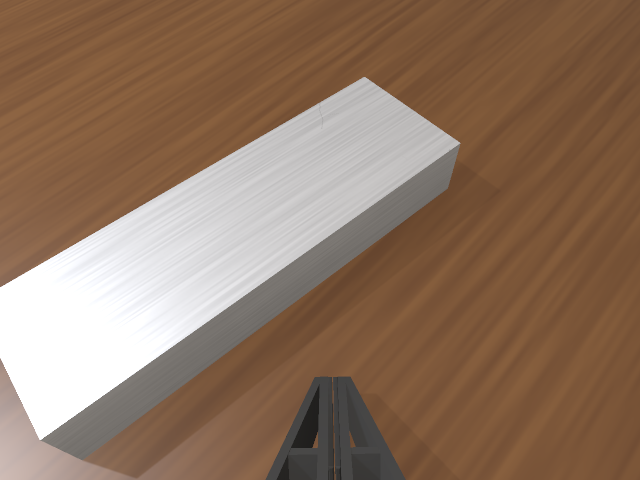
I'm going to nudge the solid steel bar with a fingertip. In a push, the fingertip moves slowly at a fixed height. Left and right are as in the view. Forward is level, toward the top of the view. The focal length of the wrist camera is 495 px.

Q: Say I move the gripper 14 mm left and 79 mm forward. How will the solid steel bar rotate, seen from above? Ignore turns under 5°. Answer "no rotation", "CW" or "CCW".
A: CCW
